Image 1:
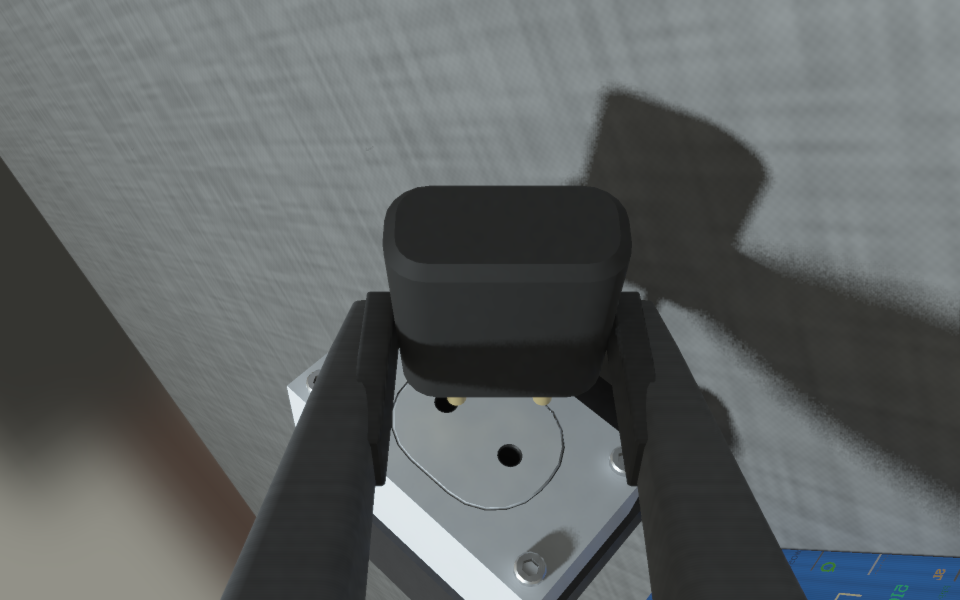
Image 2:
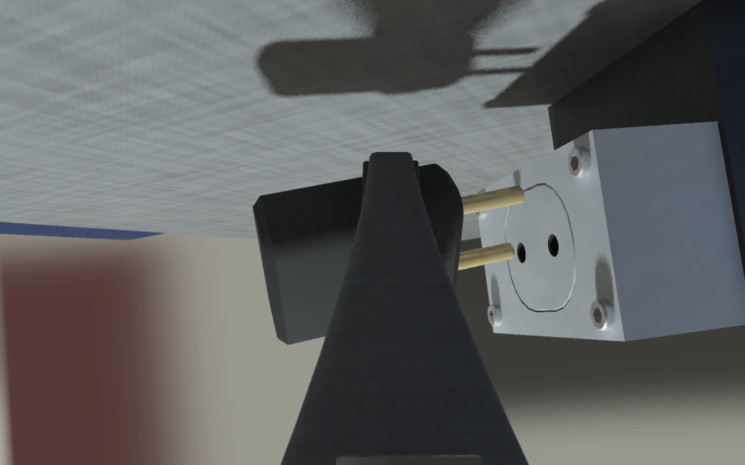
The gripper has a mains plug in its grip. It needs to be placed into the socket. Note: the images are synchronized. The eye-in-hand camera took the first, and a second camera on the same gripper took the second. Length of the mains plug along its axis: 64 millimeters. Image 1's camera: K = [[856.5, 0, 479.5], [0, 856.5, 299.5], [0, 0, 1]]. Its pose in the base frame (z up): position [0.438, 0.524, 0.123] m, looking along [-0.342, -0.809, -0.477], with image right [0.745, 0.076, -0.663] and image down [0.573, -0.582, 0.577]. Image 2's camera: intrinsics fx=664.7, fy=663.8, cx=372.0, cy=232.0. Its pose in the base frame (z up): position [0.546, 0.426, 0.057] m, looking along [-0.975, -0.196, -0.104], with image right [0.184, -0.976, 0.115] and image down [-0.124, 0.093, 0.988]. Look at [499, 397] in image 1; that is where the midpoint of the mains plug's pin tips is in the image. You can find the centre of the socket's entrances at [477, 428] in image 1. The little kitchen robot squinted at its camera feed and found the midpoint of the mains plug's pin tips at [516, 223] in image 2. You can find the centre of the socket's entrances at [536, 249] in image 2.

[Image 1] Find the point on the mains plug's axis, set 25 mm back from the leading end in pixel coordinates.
[501, 343]
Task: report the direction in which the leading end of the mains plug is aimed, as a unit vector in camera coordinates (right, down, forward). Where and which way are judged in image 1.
[0.00, 0.53, 0.85]
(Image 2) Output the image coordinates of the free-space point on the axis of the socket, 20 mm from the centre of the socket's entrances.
[461, 257]
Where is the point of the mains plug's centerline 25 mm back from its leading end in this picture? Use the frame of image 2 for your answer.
[423, 242]
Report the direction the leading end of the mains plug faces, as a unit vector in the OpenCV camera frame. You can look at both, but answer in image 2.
[0.96, -0.19, 0.20]
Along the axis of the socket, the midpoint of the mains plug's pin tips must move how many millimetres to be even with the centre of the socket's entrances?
4.3 mm
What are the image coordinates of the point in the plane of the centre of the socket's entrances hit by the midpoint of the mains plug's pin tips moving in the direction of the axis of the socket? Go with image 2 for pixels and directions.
[531, 221]
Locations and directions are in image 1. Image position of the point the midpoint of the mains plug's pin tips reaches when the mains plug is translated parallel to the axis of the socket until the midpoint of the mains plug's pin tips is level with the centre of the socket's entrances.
[497, 406]
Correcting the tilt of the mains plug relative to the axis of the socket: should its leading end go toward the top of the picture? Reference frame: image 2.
no
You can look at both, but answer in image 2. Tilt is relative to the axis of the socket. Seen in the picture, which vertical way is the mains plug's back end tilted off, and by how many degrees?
Down, 6°
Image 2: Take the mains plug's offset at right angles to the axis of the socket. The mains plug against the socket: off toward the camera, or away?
away
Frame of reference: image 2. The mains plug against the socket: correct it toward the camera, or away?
toward the camera
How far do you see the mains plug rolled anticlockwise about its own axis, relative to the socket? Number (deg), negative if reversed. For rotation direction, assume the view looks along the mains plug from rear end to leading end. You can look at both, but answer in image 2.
42
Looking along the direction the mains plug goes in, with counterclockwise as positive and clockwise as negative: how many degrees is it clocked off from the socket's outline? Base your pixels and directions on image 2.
42°
